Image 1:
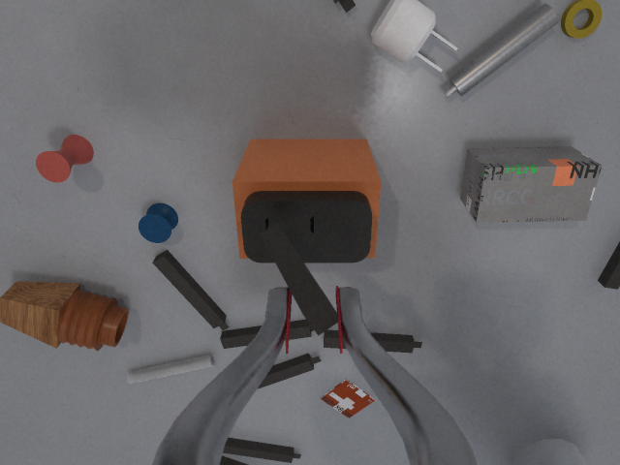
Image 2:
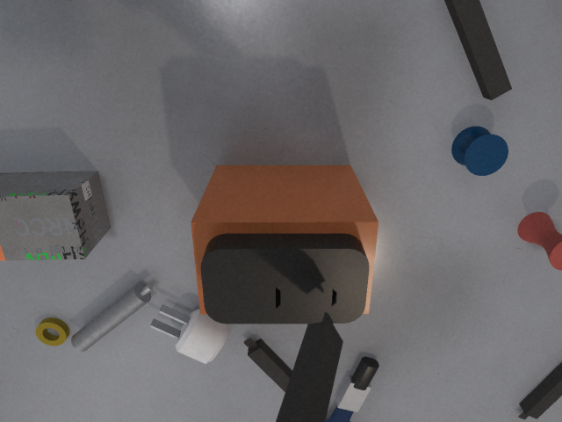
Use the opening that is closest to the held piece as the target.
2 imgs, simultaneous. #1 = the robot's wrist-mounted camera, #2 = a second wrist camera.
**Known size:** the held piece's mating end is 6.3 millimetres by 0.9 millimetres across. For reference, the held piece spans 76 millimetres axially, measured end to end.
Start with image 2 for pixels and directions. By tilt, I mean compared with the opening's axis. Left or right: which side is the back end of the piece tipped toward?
Left
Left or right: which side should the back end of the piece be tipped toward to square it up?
Right
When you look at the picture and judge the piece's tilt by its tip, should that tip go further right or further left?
The tip should go further left.
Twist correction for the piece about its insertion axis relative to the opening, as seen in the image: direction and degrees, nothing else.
clockwise 28°
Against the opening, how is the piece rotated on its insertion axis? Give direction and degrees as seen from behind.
Anticlockwise 28°
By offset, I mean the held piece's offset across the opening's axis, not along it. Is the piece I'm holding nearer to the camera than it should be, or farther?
It's farther than it should be.
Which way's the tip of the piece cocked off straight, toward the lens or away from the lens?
Toward
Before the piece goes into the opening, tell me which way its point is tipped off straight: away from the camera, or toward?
Toward
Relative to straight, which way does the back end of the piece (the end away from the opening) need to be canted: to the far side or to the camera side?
Camera side
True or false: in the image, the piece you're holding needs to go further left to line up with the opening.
False
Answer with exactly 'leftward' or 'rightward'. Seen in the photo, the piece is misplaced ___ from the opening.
leftward
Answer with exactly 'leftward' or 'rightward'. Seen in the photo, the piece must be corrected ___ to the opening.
rightward
